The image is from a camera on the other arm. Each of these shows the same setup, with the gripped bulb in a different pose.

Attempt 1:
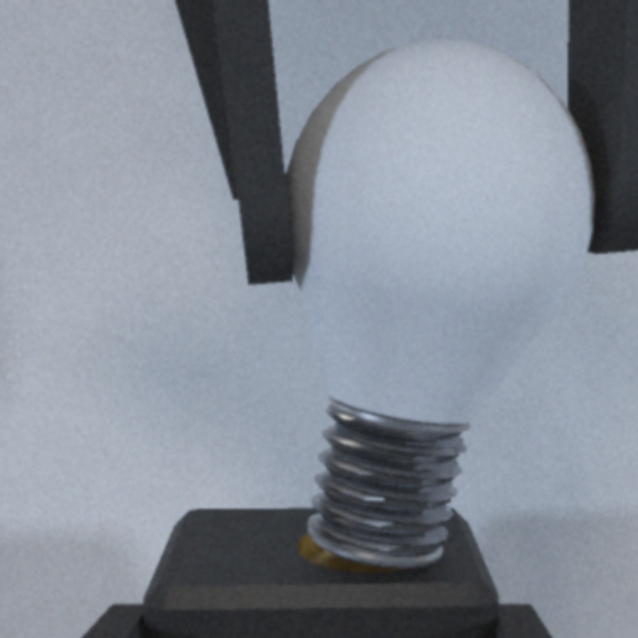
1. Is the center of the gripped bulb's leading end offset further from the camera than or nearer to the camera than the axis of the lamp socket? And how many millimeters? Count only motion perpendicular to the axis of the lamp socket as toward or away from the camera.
4 mm nearer

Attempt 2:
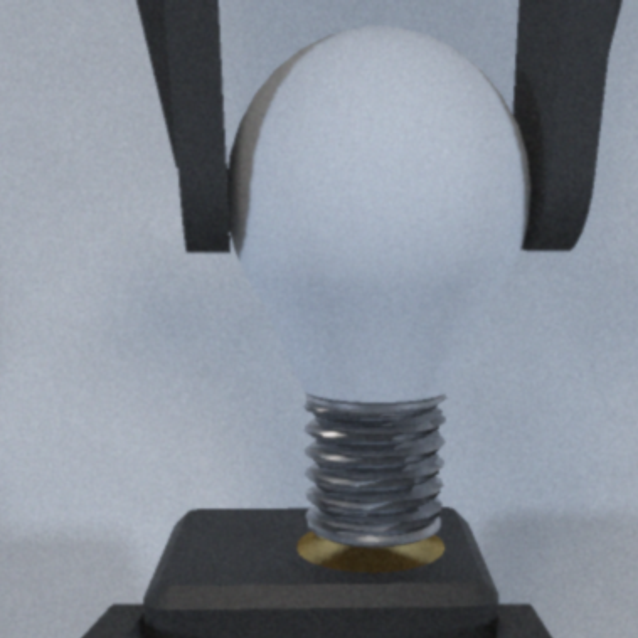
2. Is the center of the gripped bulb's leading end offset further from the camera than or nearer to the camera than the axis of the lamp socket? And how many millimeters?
0 mm

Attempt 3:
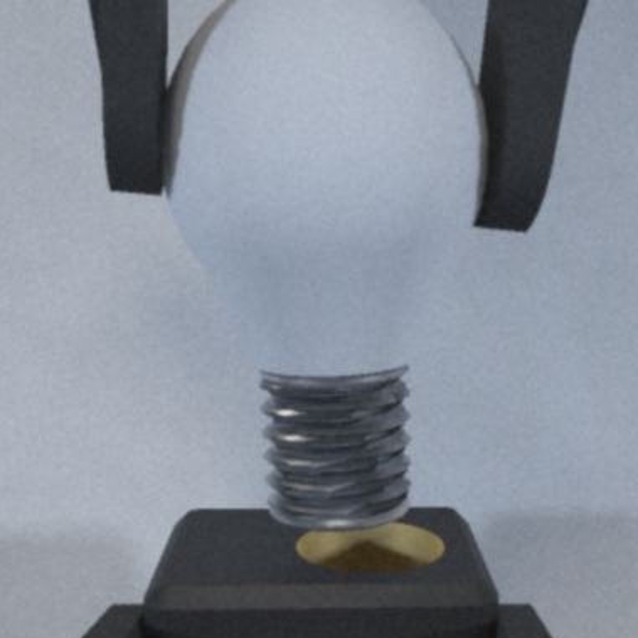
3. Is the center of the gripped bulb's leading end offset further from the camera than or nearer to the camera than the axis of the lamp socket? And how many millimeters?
5 mm nearer

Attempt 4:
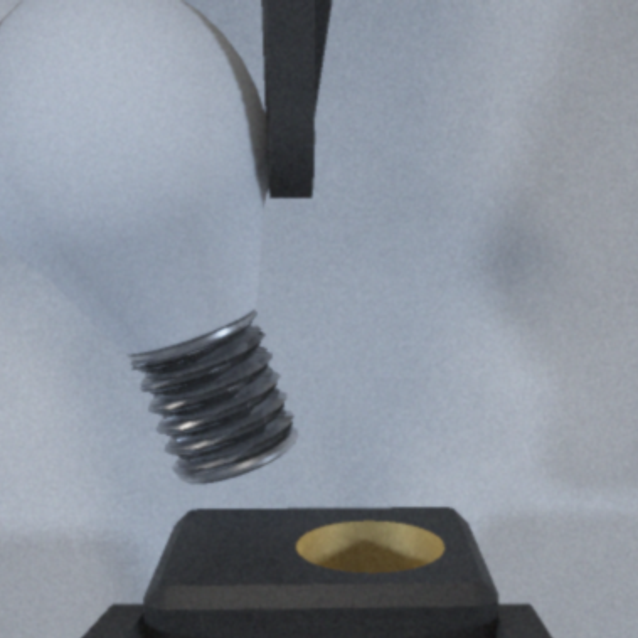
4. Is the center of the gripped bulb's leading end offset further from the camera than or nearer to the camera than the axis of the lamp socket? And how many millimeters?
9 mm further
